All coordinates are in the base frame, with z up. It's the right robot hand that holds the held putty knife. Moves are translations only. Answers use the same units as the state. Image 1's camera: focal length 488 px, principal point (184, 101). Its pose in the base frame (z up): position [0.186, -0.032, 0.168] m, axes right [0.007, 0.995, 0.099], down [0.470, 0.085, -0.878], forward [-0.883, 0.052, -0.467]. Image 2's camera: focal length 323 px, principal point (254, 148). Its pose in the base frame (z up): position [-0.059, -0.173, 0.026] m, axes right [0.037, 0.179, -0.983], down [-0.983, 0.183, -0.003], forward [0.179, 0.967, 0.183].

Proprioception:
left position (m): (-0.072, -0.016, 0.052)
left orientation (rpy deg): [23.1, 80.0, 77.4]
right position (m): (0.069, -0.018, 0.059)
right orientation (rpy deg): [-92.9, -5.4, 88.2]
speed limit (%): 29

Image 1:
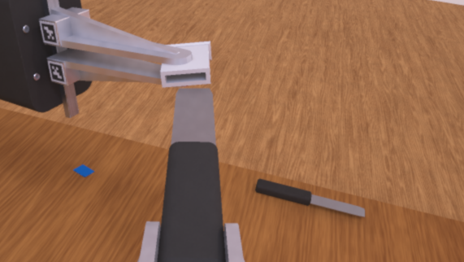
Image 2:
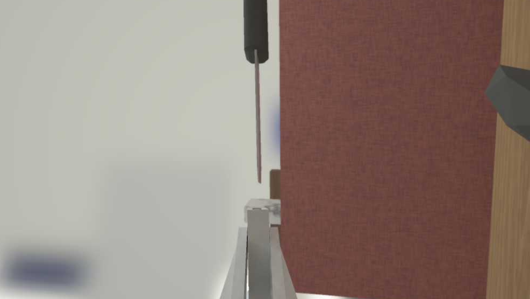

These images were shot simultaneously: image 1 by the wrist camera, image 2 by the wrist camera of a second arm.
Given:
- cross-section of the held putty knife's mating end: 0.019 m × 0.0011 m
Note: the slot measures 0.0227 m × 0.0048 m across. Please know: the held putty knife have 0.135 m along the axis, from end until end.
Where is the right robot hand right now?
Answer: (0.069, -0.018, 0.059)
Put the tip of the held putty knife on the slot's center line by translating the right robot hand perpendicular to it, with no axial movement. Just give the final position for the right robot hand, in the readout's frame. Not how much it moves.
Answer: (0.069, -0.023, 0.060)
